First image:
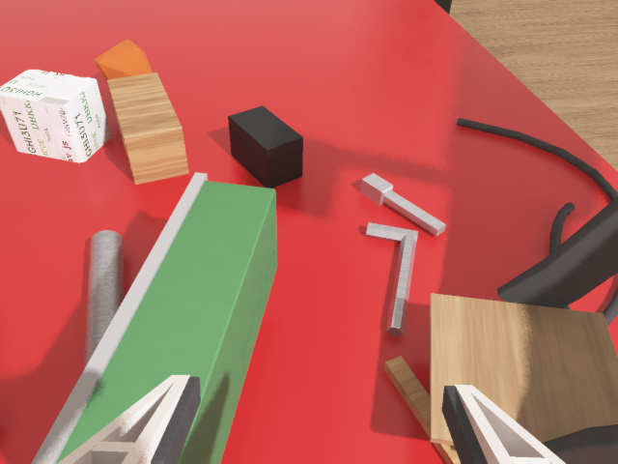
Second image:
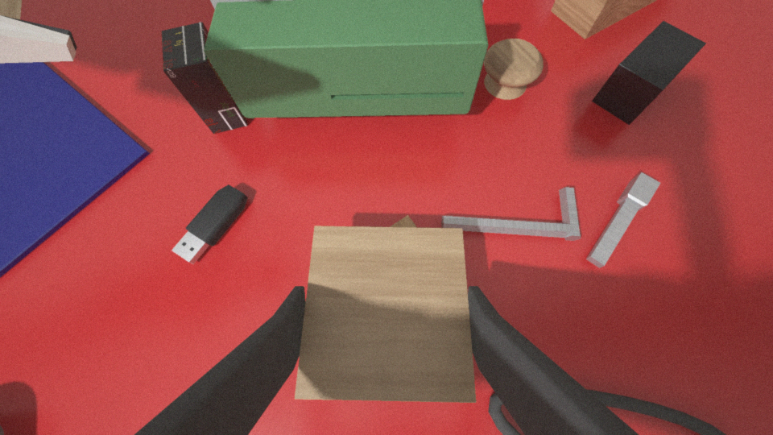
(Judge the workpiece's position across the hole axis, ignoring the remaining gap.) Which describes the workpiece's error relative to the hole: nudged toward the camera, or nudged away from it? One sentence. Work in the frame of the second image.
It's nudged away from the camera.
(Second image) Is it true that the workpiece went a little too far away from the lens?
Yes
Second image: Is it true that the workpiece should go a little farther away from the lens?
No
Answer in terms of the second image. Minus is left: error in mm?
-5 mm
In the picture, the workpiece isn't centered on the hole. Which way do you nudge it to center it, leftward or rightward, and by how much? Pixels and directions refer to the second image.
Rightward, 5 mm
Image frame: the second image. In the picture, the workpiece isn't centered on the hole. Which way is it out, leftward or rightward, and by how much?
Leftward, 5 mm
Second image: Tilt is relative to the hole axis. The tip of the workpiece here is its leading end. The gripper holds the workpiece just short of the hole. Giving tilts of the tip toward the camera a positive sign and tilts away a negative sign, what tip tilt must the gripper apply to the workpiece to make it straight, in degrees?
+2.5°
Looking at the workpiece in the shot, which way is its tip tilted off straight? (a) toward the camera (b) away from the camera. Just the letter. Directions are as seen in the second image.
b
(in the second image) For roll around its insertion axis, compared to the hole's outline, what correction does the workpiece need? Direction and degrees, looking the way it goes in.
Counterclockwise 1.6°
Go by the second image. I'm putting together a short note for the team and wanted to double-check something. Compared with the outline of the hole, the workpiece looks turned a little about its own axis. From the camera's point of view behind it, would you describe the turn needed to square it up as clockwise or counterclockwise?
Counterclockwise
